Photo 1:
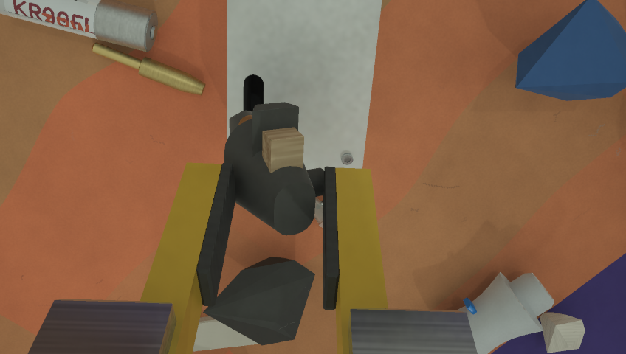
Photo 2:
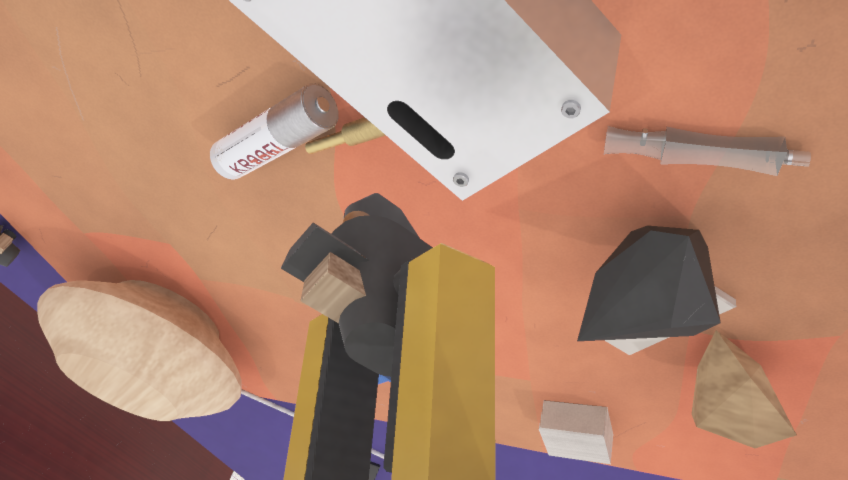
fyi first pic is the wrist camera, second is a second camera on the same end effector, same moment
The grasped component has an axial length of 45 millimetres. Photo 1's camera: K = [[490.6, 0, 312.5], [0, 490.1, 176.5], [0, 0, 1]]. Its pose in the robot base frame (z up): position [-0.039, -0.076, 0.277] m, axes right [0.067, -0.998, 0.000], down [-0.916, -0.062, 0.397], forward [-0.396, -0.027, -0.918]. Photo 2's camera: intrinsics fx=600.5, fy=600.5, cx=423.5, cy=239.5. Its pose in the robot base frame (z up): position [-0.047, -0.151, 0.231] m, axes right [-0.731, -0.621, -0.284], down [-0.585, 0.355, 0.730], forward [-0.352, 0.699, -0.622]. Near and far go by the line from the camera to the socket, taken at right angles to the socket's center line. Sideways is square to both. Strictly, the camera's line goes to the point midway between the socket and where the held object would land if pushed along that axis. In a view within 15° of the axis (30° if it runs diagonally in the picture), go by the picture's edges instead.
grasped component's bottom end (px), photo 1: (233, 129)
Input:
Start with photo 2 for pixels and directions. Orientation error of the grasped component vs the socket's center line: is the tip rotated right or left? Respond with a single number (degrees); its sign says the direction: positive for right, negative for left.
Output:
-12
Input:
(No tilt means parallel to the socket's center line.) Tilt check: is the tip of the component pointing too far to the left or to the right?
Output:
left
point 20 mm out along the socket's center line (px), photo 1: (245, 124)
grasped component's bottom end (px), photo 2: (386, 204)
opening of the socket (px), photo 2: (421, 131)
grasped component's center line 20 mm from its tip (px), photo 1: (256, 159)
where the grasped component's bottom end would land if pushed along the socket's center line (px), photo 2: (416, 139)
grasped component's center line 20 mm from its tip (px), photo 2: (385, 258)
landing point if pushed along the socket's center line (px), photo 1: (244, 108)
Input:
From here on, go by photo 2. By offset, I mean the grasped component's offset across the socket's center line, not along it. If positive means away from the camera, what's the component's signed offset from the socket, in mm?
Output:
+3.0 mm
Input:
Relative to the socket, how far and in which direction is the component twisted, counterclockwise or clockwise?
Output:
It's twisted 2° counterclockwise.
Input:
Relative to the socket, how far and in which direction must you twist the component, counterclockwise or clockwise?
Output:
Twist it 2° clockwise.
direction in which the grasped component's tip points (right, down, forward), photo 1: [-0.41, -0.44, 0.80]
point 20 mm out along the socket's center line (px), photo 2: (394, 188)
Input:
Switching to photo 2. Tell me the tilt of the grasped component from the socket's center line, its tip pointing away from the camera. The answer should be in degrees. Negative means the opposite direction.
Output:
22
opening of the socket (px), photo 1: (253, 105)
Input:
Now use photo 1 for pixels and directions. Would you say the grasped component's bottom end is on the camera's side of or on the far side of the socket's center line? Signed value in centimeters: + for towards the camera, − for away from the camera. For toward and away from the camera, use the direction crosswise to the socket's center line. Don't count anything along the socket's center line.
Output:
-0.20
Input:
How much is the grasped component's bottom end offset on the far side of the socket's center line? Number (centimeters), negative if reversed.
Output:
0.20
